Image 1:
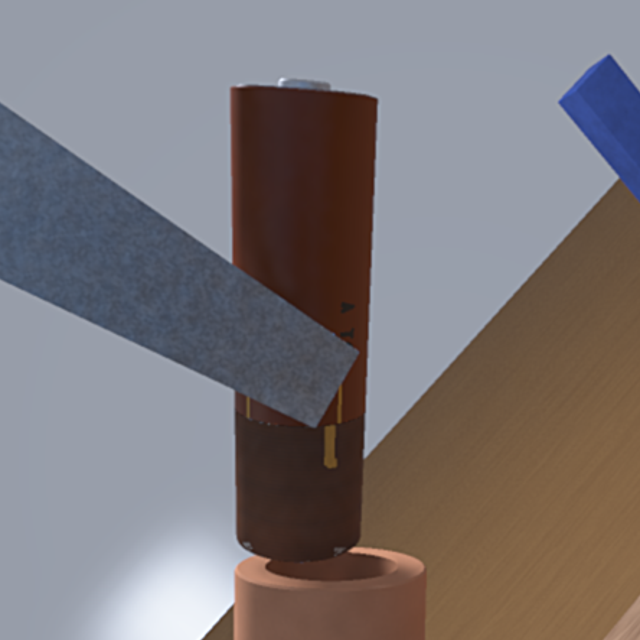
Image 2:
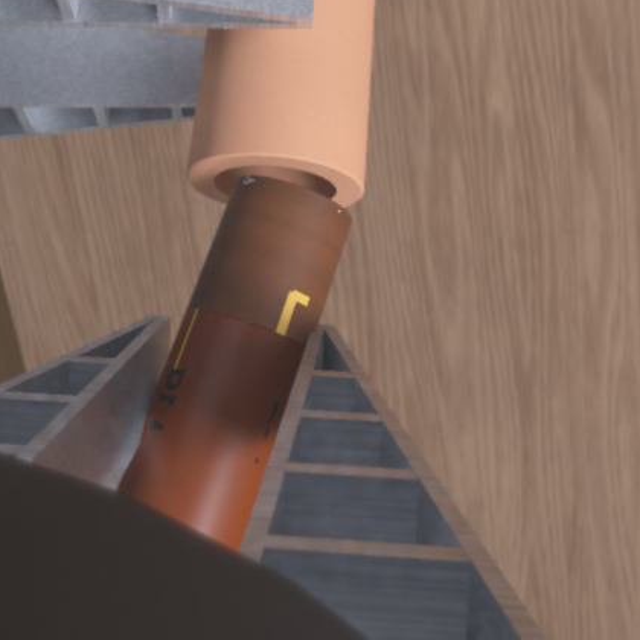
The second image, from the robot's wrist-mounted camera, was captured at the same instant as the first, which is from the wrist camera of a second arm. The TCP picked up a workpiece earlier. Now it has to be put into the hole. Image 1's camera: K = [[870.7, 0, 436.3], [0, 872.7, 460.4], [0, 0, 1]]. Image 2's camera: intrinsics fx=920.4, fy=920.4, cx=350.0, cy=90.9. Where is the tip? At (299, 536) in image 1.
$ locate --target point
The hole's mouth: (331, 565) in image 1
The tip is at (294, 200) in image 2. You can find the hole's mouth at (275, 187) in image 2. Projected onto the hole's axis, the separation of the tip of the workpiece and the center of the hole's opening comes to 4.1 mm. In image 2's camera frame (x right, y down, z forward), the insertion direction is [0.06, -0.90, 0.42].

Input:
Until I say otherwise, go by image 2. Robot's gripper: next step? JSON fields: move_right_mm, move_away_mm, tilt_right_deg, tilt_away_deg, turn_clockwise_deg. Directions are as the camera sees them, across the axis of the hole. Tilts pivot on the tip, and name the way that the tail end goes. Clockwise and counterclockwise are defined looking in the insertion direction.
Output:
{"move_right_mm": -3.6, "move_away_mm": 6.2, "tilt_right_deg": 14, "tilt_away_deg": -3, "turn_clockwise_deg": 0}
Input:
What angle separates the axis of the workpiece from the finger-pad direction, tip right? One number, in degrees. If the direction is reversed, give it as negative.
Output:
+14
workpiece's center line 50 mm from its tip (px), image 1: (303, 234)
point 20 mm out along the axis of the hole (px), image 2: (264, 299)
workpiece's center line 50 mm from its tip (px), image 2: (185, 506)
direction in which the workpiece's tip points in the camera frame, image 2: [0.30, -0.87, 0.38]
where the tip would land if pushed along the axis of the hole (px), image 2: (296, 177)
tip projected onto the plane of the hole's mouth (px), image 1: (298, 559)
